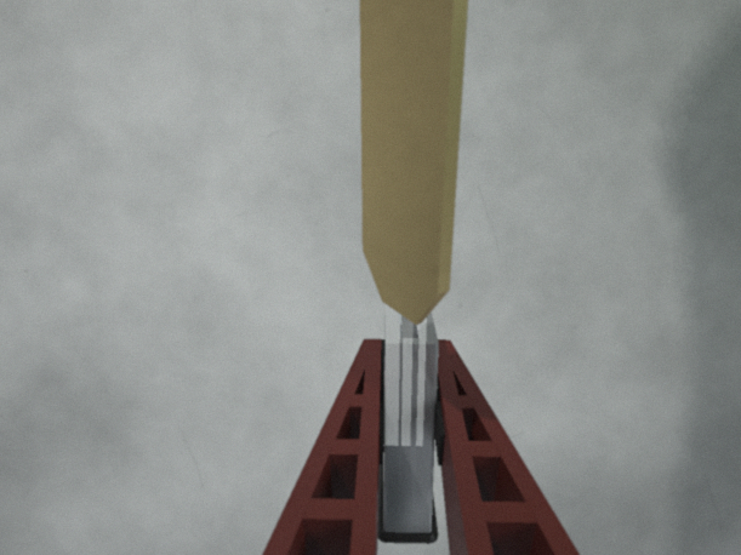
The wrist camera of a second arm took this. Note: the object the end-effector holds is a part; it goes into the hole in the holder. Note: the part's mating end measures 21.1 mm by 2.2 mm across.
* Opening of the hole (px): (408, 315)
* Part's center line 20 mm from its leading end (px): (403, 195)
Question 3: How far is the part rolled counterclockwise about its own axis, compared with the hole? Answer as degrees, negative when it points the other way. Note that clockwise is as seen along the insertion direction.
33.9
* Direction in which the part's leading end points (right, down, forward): [0.00, 0.92, 0.38]
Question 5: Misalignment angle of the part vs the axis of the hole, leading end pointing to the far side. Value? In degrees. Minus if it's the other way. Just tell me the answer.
7.0
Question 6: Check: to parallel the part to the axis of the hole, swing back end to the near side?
No
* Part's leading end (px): (400, 312)
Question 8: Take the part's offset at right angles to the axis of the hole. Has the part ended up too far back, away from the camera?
No
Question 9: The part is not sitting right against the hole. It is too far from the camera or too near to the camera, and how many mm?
Too near to the camera, by 24 mm.
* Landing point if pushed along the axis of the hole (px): (399, 366)
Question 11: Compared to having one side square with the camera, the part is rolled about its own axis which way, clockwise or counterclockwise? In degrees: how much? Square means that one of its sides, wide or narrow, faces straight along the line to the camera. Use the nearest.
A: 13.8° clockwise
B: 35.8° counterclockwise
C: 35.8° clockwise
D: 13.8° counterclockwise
B
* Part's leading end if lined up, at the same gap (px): (409, 272)
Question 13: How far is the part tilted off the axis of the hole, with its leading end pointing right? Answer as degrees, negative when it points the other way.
-0.4
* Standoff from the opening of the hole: 10 mm
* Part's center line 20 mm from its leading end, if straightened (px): (402, 192)
